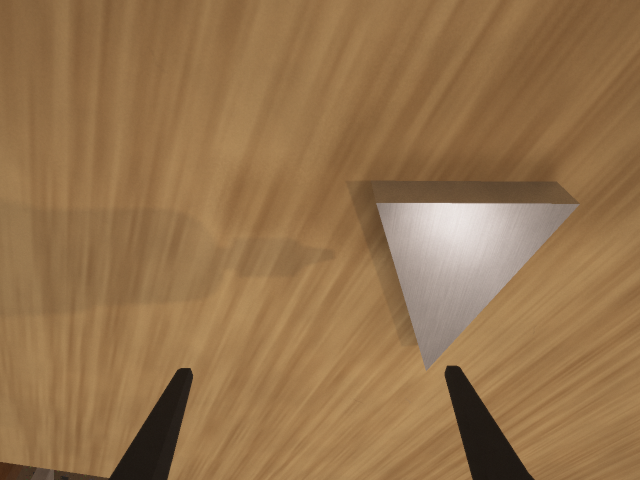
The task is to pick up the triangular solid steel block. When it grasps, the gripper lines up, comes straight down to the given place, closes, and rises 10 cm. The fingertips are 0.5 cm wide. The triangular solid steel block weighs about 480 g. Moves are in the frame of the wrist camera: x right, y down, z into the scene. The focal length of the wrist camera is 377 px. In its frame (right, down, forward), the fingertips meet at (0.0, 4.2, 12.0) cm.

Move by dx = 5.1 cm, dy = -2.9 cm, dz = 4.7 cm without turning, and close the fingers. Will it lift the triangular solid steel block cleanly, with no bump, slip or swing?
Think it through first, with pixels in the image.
Open fingertips: (342, 270) and (525, 268)
Their height above the table: 0.6 cm
Way in: clear.
The fingers overlap it by 1.0 cm from their tips.
Width at the pads: 4.5 cm
Once gripped, the pads press on it about 20° from head-on.
Weight: about 480 g
Center of mass: (450, 261), 0.6 cm horizontally from the middle of where it's gripped
The pads can hold that.
Answer: Yes
